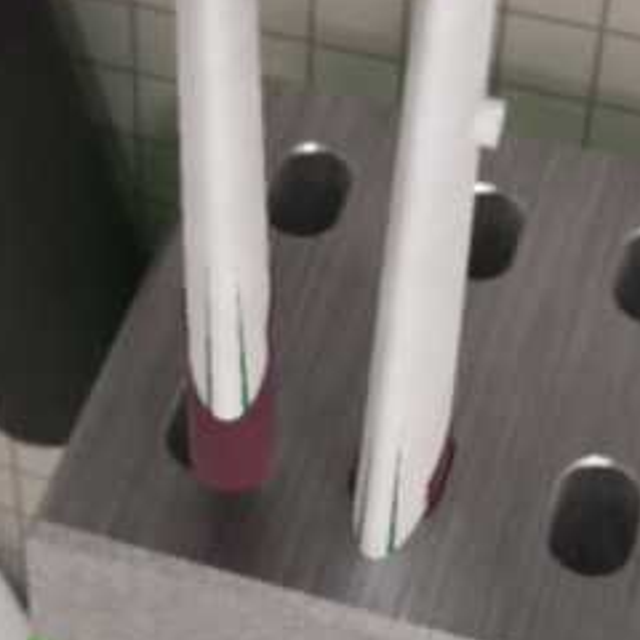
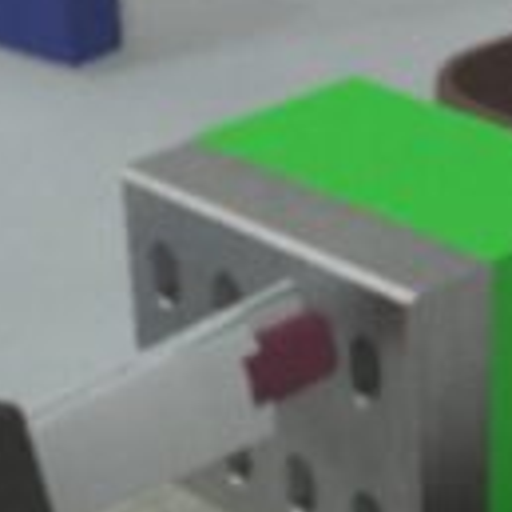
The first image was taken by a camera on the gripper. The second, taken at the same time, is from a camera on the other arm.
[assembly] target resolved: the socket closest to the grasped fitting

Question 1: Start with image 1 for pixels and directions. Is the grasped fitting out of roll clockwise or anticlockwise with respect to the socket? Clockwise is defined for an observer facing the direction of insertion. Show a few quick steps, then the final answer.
Across its leading end, its midline runs from x=194, y=437 to x=273, y=437
Matched to the socket, that would run from x=196, y=428 to x=271, y=446
So it's rolled about 17° anticlockwise
Answer: Anticlockwise
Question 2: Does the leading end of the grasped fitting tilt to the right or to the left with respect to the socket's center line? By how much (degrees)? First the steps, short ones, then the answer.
Leading end at x=233, y=437
30 mm back along its center line: x=220, y=109
If it were straight, that would be at x=243, y=114
The difference has a component of 22.5 px to the left
At about 17.45 px/mm, that's 22.5 / 17.45 = 1.3 mm
Its back end leans asin(1.3 / 30) = 2° that way, so its leading end points to the right
Answer: Right, 2 deg
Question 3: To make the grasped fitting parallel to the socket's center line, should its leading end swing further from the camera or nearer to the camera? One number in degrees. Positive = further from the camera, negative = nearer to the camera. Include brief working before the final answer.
Leading end at x=233, y=437
30 mm back along its center line: x=220, y=109
If it were straight, that would be at x=243, y=114
The difference has a component of 5.4 px further from the camera
At about 12.2 px/mm, that's 5.4 / 12.2 = 0.4 mm
Its back end leans asin(0.4 / 30) = 1° that way, so its leading end points nearer to the camera
Answer: 1
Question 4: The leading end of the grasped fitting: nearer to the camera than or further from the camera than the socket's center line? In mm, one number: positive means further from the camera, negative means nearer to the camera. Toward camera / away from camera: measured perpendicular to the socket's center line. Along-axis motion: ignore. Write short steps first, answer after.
Image 1: leading end at x=233, y=437, socket at x=215, y=414
Image 2: leading end at x=321, y=341, socket at x=363, y=370
Let g be the gap along the axis, d the offset away from image 1's camera, and s the offset to the right in image 1
s ≈ 1.3 mm
In image 1 it looks -1.5 mm out along the axis: 0.62 g + 0.79 d - 0.01 s = -1.5
In image 2 it looks -5.5 mm across the axis (down is positive): 0.95 d - 0.32 s = -5.5
Solving: g = 4.4 mm, d = -5.4 mm
Answer: -5.4
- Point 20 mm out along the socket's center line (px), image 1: x=219, y=218
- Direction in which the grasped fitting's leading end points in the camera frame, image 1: [0.02, 0.72, 0.69]
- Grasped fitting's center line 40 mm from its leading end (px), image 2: x=77, y=462
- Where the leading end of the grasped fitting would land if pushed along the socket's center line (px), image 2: x=347, y=329
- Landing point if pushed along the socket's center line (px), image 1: x=232, y=478
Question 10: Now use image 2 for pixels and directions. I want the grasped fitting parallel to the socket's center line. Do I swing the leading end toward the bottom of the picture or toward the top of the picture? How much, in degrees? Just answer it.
Down, 2 deg
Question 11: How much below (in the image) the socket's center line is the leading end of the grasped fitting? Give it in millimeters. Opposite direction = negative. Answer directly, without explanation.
-5.5
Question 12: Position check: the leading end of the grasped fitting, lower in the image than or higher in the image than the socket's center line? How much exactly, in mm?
Higher, 5.5 mm
